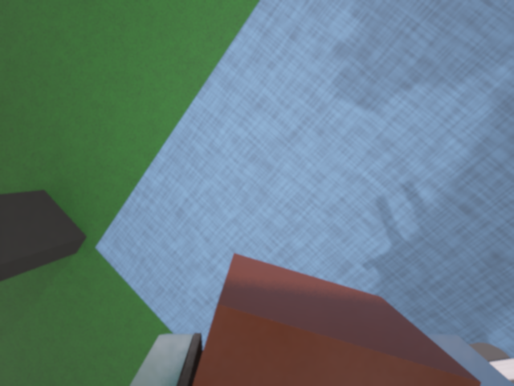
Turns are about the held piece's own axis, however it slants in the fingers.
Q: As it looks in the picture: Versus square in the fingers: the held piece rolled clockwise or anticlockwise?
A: clockwise
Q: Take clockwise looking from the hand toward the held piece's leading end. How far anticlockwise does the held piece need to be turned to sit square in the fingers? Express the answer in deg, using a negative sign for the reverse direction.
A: 17
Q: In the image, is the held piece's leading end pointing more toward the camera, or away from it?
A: away
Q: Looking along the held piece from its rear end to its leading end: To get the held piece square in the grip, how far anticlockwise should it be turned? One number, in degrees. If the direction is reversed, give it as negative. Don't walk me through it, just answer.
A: 17
